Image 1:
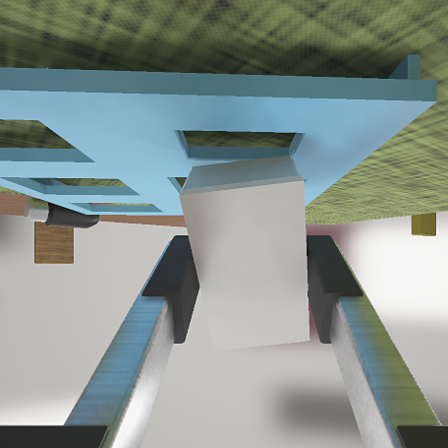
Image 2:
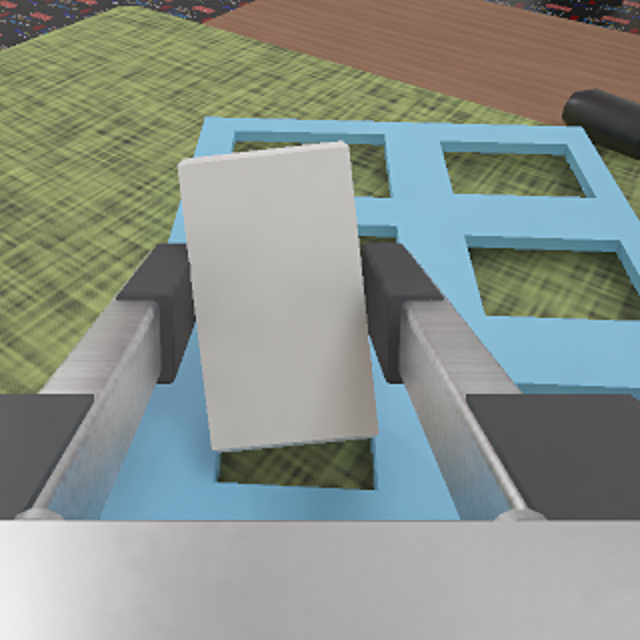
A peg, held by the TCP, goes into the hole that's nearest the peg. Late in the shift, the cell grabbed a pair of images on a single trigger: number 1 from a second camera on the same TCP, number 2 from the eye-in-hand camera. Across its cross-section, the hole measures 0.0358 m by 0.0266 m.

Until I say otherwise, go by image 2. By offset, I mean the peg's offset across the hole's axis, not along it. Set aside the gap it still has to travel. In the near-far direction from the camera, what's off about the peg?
It's too near the camera.
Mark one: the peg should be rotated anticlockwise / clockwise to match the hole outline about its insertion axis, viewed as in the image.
clockwise
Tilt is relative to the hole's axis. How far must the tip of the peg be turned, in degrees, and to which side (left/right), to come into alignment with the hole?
7 degrees, left
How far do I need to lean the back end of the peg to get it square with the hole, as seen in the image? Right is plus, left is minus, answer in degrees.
7°
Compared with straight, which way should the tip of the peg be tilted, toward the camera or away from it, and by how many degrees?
Away from the camera, 31°
